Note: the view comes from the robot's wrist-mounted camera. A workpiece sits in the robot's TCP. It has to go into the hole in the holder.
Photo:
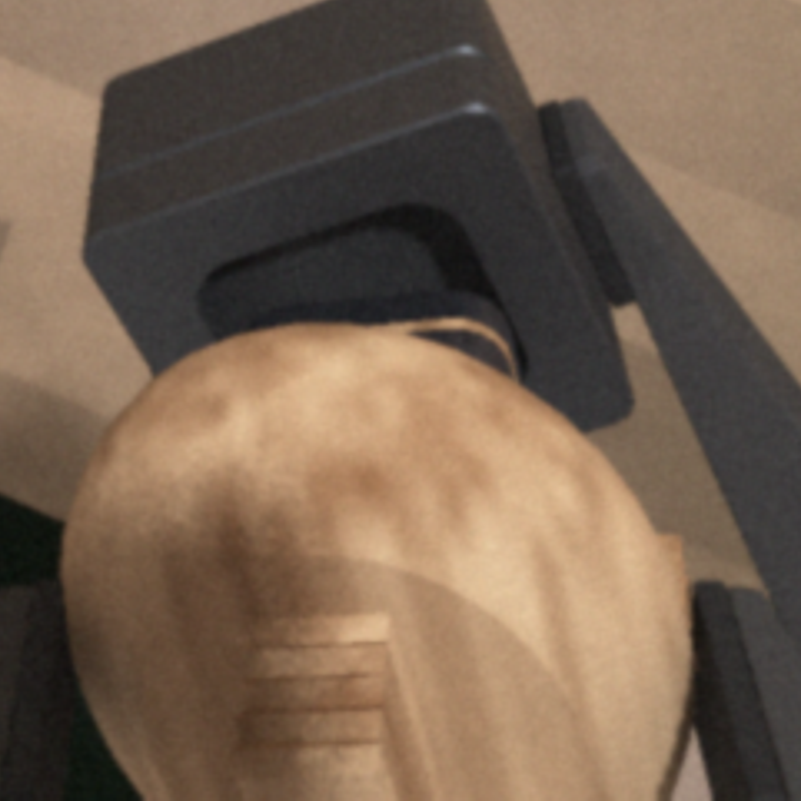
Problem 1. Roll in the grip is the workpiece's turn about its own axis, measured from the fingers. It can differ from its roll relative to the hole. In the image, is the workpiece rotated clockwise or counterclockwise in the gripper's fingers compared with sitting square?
counterclockwise
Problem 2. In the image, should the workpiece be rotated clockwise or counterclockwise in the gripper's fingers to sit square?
clockwise
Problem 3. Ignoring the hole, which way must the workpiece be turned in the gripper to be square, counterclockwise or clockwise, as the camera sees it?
It must be turned clockwise in the gripper.
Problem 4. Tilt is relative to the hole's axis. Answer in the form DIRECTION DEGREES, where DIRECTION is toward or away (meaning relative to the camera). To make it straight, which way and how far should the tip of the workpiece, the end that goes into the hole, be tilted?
toward 2
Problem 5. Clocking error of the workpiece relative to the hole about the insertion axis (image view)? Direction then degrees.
CW 9 deg
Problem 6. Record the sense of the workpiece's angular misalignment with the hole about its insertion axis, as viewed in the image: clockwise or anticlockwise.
clockwise
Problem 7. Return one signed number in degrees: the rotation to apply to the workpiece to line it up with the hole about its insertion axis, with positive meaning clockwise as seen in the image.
-9
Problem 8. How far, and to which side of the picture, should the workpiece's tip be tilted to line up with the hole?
7° to the left
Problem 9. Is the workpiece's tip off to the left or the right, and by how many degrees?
The right, 7°
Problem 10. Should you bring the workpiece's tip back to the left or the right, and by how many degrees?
The left, 7°
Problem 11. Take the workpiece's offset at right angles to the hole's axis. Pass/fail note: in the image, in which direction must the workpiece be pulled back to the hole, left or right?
Left
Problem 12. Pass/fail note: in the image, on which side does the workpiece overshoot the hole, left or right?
Right
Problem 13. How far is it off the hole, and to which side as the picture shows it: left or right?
2.1 mm to the right
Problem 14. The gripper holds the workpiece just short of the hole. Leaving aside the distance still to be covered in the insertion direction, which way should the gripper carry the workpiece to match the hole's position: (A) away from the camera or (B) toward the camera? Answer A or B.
B
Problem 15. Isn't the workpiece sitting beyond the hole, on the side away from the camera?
Yes
